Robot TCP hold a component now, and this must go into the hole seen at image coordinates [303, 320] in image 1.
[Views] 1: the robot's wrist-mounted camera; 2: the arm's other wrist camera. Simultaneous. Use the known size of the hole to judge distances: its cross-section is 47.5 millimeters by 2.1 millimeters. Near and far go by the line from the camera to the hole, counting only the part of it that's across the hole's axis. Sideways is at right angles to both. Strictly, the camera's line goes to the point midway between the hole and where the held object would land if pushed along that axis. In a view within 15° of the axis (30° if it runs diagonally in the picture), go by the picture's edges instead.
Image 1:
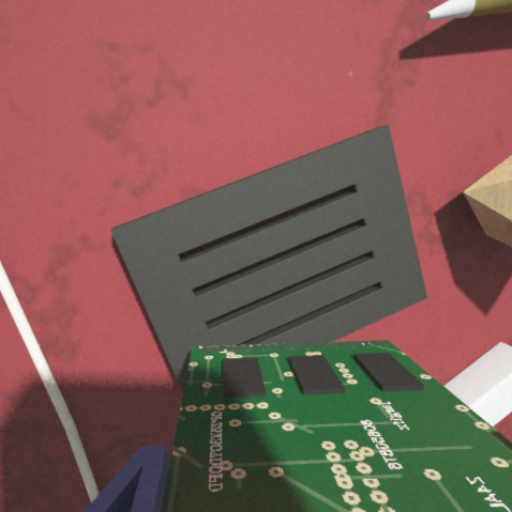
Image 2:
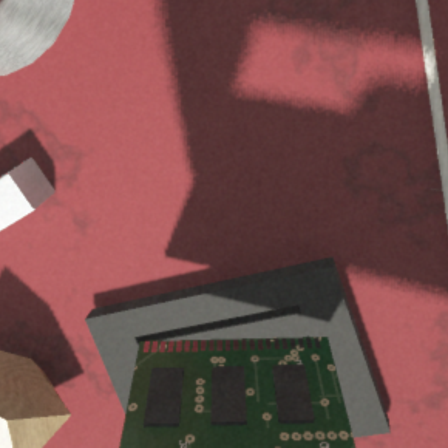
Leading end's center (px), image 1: (290, 346)
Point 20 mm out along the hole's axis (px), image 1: (341, 353)
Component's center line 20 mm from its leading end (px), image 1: (309, 385)
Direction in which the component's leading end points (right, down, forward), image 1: [-0.03, -0.14, 0.99]
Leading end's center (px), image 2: (233, 340)
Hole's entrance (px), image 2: (214, 325)
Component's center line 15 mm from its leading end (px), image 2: (235, 389)
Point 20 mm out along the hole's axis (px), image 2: (196, 380)
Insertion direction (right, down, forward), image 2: [0.20, -0.22, 0.96]
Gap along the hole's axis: 8 mm
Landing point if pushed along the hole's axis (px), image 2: (239, 319)
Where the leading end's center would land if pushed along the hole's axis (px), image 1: (278, 332)

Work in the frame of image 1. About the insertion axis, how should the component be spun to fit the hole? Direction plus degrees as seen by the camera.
CCW 19°

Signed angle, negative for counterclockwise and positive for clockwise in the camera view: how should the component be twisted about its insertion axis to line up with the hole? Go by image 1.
-19°

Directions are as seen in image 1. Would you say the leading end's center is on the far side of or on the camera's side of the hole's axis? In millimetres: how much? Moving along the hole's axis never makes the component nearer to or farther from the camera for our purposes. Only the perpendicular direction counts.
3 mm to the camera's side

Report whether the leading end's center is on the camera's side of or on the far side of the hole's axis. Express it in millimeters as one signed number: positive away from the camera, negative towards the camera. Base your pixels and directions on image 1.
-3

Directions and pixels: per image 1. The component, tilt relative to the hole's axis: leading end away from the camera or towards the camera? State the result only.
Away

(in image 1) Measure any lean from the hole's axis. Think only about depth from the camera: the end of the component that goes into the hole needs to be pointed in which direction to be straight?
Toward the camera

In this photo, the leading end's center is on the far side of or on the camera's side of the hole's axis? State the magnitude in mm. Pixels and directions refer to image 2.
4 mm to the camera's side

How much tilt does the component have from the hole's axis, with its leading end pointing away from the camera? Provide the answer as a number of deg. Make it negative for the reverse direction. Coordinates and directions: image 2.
0

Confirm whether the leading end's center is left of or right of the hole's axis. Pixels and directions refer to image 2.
Right
